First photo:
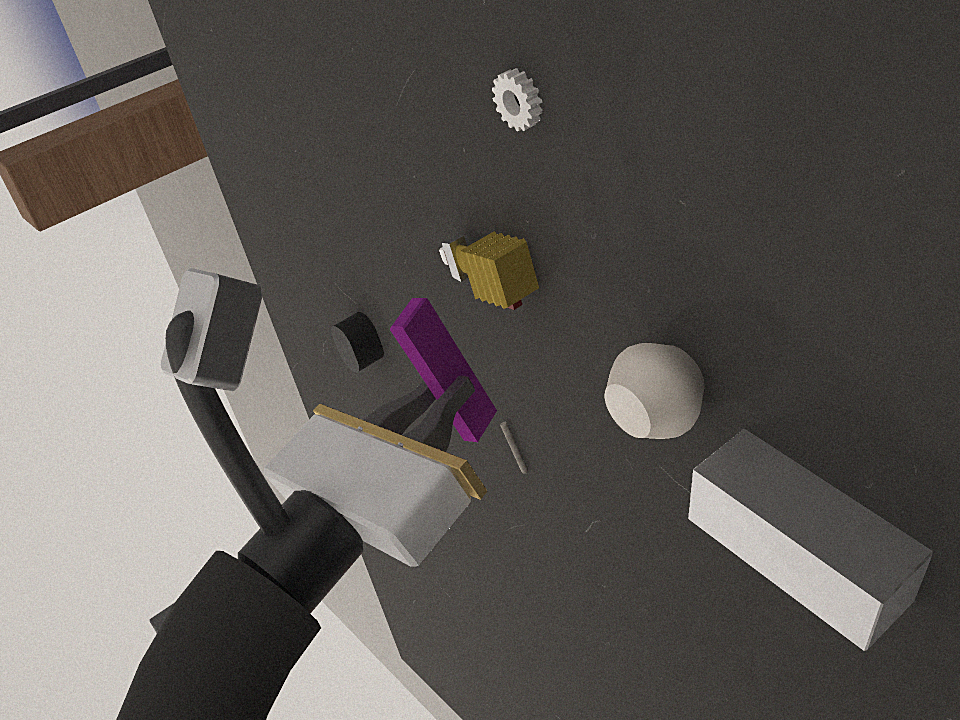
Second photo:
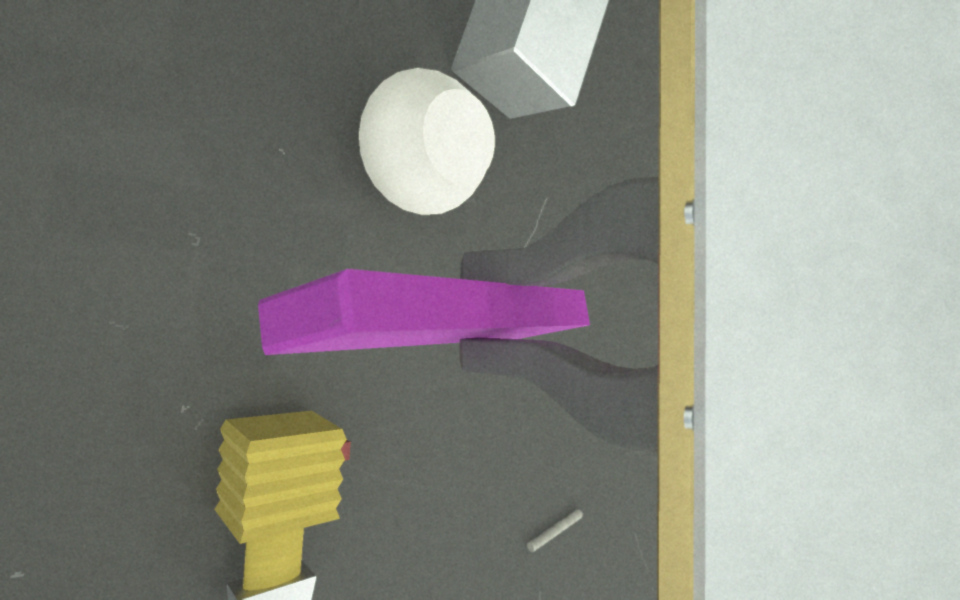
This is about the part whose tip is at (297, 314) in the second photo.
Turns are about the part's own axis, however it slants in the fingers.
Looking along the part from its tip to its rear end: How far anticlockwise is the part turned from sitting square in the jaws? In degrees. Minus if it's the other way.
+11
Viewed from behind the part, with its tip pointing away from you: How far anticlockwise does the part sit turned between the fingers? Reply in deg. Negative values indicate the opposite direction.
-11
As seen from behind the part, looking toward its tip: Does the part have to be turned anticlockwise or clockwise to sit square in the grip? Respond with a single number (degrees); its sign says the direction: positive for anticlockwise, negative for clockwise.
+11
